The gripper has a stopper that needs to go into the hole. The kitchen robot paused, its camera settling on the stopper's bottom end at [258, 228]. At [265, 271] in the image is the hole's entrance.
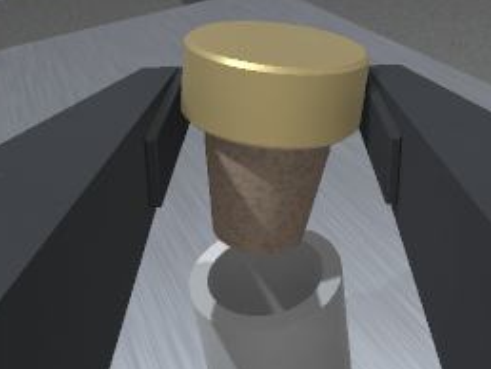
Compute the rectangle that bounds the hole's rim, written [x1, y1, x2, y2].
[207, 234, 323, 315]
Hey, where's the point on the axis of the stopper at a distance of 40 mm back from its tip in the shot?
[275, 67]
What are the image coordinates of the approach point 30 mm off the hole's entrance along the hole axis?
[248, 168]
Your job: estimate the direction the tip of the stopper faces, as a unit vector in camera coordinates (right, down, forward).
[-0.10, 0.94, 0.32]
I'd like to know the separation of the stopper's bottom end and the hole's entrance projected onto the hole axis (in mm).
13.1 mm
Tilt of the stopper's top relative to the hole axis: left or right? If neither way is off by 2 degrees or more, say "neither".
Right
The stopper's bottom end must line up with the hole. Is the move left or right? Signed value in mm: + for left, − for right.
0.0
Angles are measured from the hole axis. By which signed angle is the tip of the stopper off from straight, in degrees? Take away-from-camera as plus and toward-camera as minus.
-5°
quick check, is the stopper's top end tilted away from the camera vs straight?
yes
